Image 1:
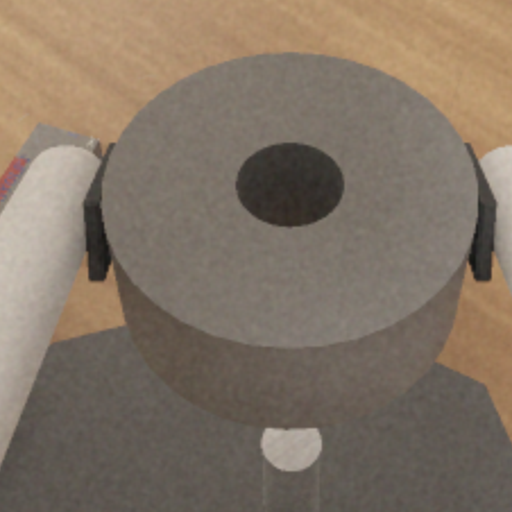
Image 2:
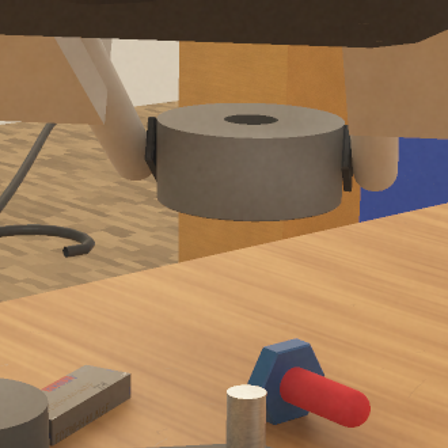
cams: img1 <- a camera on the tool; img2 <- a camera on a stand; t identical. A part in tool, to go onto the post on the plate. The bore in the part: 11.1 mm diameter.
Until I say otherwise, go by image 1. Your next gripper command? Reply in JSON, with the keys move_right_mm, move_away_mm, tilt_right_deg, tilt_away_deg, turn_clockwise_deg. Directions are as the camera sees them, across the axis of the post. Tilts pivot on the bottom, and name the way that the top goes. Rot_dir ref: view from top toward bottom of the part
{"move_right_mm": 0.2, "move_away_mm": 0.0, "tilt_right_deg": 0, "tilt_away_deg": 0, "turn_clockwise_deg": 0}
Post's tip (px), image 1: (291, 442)
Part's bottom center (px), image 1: (289, 275)
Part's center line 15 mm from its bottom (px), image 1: (290, 193)
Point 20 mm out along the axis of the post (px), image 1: (291, 374)
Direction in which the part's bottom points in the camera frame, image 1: [0.00, 0.64, 0.76]
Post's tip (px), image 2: (246, 391)
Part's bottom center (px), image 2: (249, 199)
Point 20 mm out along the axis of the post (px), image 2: (248, 304)
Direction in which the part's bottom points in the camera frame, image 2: [-0.02, 0.94, 0.34]
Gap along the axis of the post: 0.0430 m
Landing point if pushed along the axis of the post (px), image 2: (245, 391)
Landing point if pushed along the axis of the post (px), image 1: (289, 442)
